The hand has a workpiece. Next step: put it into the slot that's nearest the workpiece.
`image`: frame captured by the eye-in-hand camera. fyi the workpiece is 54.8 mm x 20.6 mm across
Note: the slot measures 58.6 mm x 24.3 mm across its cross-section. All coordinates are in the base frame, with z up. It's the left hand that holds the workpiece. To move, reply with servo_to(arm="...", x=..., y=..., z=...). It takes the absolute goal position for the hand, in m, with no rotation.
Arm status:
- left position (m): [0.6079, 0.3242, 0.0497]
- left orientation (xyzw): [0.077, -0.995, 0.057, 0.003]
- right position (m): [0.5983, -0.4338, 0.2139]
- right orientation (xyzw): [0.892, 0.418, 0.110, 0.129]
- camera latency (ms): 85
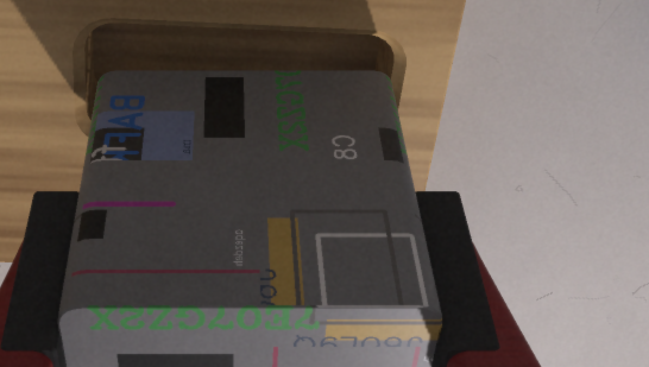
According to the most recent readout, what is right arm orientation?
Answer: [0.892, 0.418, 0.110, 0.129]

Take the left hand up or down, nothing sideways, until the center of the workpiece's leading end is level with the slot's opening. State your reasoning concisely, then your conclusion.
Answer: Now at [0.6079, 0.3242, 0.0497]
Move by [0.0000, 0.0000, -0.0029]
x: 0.6079 + 0.0000 = 0.6079
y: 0.3242 + 0.0000 = 0.3242
z: 0.0497 - 0.0029 = 0.0468
=> servo_to(arm="left", x=0.6079, y=0.3242, z=0.0468)
